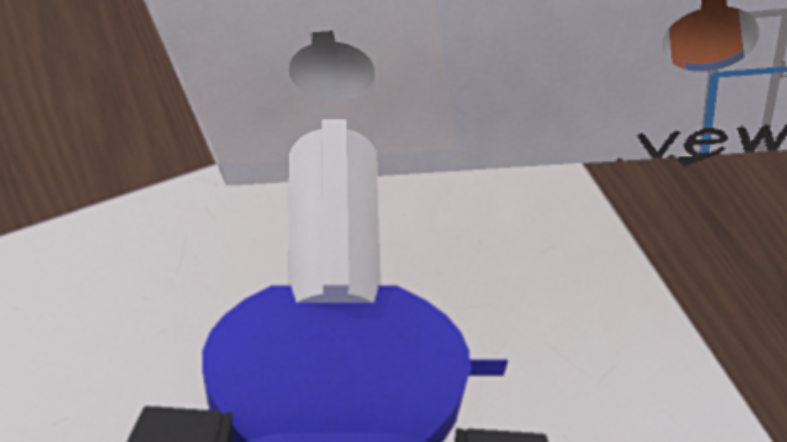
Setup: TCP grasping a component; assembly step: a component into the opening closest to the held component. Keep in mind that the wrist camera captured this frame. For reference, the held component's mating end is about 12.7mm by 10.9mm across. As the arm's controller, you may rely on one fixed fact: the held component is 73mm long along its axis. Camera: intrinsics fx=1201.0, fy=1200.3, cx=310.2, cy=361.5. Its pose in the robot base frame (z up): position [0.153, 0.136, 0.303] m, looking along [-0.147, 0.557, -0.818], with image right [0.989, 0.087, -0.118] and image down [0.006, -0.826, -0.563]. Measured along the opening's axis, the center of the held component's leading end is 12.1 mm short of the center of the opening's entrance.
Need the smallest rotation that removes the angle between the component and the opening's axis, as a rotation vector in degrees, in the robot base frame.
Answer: [-1, 0, -4]
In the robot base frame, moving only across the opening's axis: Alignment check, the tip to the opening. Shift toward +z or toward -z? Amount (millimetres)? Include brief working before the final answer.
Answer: Move to the right ≈ -1.0 mm, along [0.99, 0.02, -0.16]
Move further from the camera ≈ -1.3 mm, along [-0.17, 0.10, -0.98]
z: -1.0 × -0.16 + -1.3 × -0.98 = 1.4 mm
So: +z, 1.4 mm
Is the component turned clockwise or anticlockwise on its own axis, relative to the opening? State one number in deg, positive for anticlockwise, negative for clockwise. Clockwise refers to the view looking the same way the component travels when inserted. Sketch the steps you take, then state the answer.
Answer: Across its tip, its midline runs from (291, 154) to (374, 154)
Matched to the opening, that would run from (292, 159) to (373, 149)
So it's rolled about 12° clockwise
So: -12
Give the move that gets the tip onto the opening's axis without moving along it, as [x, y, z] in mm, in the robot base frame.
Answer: [-0.8, -0.1, 1.4]
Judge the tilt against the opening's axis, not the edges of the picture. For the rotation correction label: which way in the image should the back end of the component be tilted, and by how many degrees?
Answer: Left, 4°
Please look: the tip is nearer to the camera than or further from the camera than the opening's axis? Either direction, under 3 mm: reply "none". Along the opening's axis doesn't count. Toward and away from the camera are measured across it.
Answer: none
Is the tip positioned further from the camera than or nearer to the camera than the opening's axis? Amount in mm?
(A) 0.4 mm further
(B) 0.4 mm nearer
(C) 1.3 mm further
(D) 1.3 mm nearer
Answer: C
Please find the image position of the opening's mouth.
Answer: (331, 71)
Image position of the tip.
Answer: (332, 154)
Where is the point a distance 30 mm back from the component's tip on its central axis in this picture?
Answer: (335, 368)
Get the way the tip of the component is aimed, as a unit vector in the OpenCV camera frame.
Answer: [0.00, -0.89, 0.46]
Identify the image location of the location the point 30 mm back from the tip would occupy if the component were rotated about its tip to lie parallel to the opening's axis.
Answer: (315, 367)
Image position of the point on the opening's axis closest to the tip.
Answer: (325, 147)
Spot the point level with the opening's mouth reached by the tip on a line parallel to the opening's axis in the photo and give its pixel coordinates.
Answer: (339, 79)
